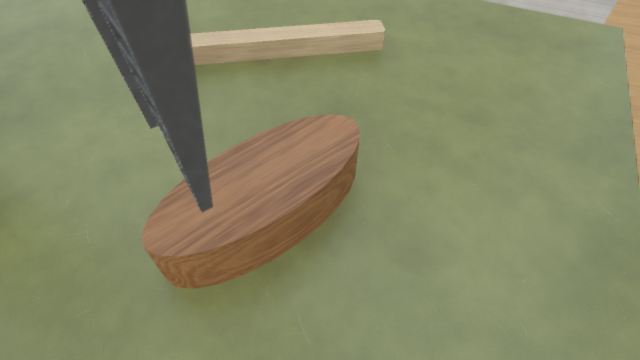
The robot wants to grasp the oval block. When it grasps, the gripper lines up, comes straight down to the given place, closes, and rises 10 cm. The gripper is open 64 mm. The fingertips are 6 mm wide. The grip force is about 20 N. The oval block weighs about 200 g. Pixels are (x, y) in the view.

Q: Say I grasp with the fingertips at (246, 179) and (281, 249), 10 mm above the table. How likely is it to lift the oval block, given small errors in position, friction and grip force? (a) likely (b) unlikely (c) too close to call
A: b
